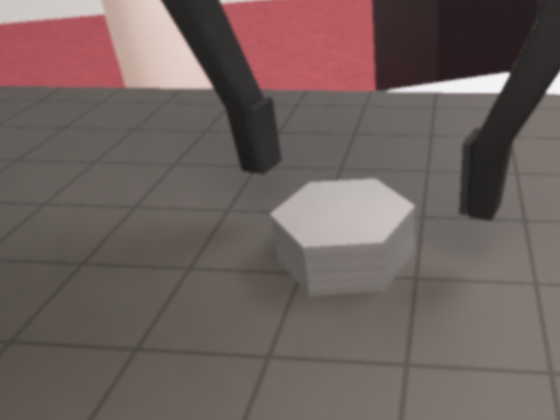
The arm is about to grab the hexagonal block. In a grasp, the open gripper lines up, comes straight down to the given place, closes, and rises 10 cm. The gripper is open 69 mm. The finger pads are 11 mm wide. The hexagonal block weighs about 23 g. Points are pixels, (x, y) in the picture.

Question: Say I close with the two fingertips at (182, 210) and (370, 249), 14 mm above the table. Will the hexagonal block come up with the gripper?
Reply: No.
